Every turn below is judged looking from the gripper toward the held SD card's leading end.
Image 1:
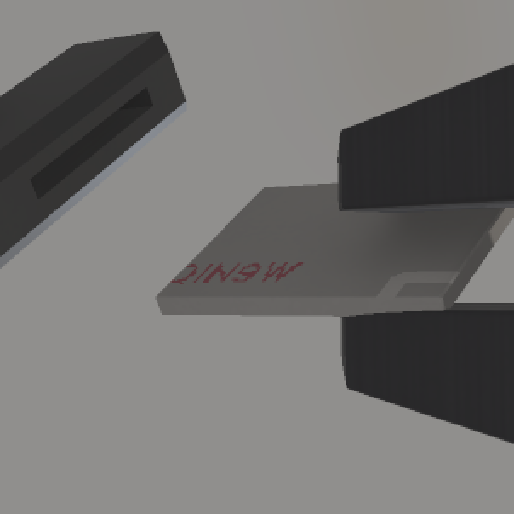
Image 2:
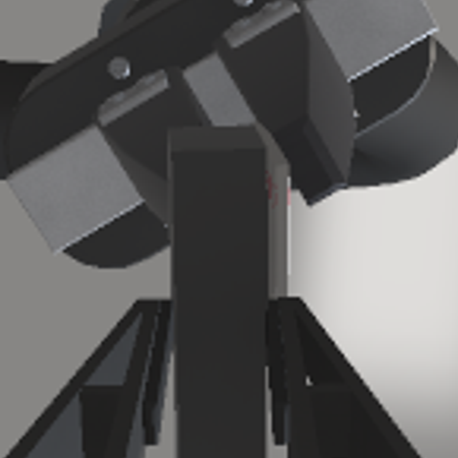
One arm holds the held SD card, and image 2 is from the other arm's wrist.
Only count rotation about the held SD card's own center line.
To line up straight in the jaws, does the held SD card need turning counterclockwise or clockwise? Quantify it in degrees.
30° clockwise
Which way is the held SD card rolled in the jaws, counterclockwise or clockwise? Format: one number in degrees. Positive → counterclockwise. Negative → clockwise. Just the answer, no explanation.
30
